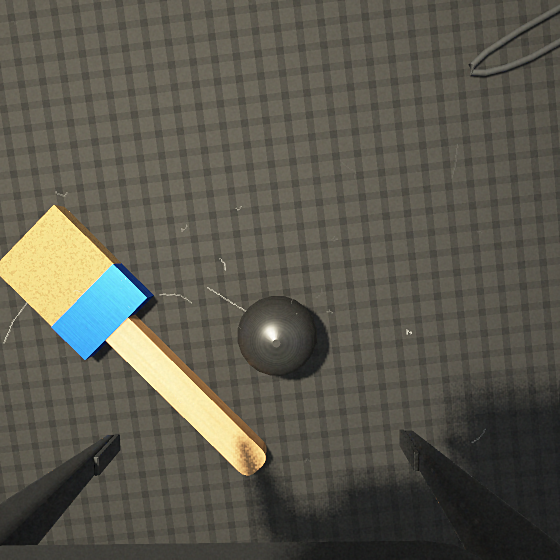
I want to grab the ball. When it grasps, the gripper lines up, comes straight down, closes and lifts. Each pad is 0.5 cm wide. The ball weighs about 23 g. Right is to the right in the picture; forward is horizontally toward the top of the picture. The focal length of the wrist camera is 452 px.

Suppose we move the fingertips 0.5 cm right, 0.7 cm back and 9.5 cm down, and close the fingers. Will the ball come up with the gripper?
No

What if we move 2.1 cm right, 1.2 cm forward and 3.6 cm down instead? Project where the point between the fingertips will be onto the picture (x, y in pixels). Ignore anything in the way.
(319, 371)

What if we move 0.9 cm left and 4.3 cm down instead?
(243, 395)

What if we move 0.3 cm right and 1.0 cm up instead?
(265, 454)

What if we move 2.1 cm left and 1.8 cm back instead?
(194, 494)

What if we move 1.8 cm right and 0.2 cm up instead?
(315, 442)

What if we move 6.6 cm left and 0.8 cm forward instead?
(49, 415)

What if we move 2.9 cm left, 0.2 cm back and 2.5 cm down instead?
(185, 417)

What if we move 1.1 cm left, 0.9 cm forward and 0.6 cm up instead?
(220, 419)
